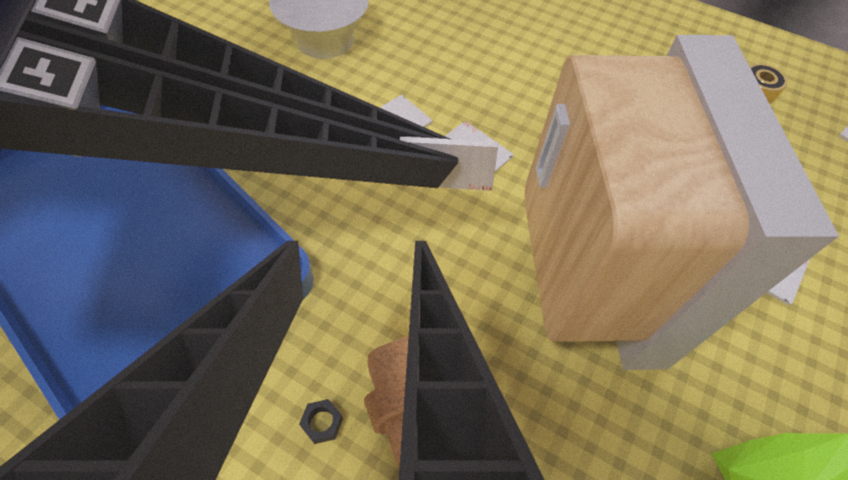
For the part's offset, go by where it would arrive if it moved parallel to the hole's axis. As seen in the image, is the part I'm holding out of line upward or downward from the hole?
downward
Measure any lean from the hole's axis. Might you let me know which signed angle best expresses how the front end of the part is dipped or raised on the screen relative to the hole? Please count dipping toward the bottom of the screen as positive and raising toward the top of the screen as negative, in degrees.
+3.1°
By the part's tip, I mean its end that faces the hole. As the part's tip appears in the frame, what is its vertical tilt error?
Tip tilted down
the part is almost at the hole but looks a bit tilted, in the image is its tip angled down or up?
its tip is angled down.
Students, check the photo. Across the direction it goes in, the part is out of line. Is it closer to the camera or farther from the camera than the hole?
Farther
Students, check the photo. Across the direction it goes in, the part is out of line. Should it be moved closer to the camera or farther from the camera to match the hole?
Closer
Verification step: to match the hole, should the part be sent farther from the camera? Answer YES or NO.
NO
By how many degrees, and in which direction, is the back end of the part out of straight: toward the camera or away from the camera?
7.5°, away from the camera
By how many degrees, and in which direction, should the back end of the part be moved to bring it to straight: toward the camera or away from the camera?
7.5°, toward the camera
